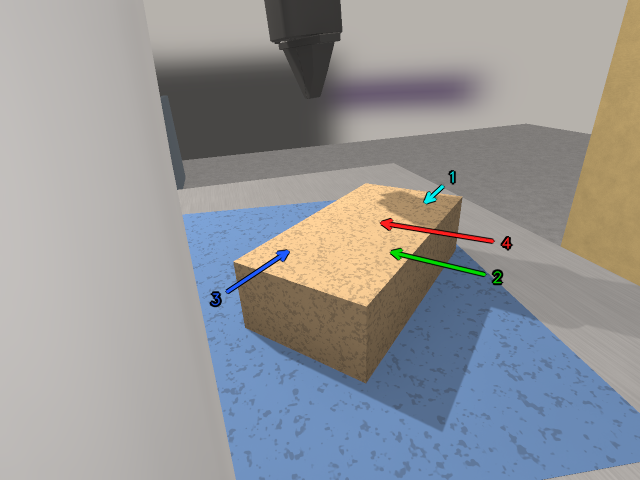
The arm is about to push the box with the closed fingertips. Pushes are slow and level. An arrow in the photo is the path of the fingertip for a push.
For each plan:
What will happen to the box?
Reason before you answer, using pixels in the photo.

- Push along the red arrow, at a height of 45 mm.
Center of mass: (365, 255)
Path: (492, 241) to (382, 223)
Looking along the push, its line passes 36 mm right of the center of mass.
Pushing on the right turns it counterclockwise.
Answer: It slides, and turns counterclockwise by about 25° (seen from above).
